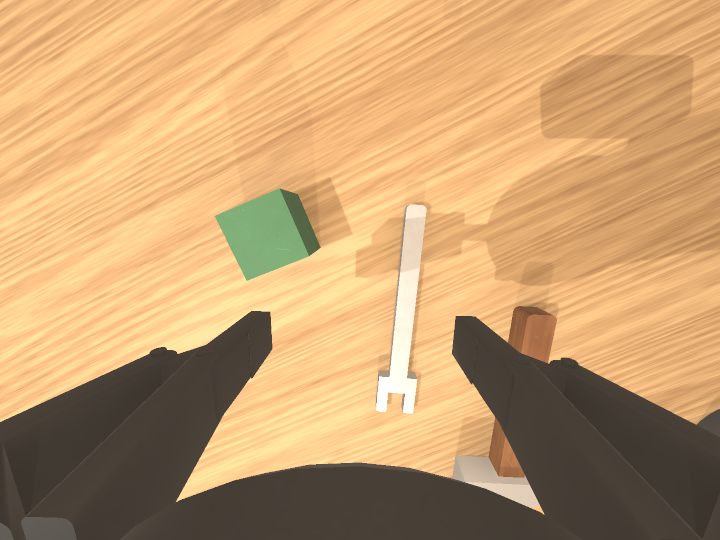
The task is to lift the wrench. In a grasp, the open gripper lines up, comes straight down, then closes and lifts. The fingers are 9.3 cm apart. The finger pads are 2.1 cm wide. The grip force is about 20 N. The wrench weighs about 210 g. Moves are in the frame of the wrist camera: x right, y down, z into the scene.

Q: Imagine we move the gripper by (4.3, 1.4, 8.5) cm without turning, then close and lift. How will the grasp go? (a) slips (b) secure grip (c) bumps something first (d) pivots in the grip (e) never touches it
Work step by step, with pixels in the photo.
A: Open fingertips: (356, 323) and (468, 326)
Their height above the table: 0.5 cm
Way in: clear.
The fingers overlap it by 0.3 cm from their tips.
Width at the pads: 1.5 cm
Once gripped, the pads press on it head-on.
Weight: about 210 g
Center of mass: (402, 324), 0.1 cm horizontally from the middle of where it's gripped
The pads can hold that.
Answer: b

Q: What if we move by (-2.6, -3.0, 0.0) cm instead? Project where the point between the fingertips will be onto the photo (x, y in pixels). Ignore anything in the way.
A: (310, 273)
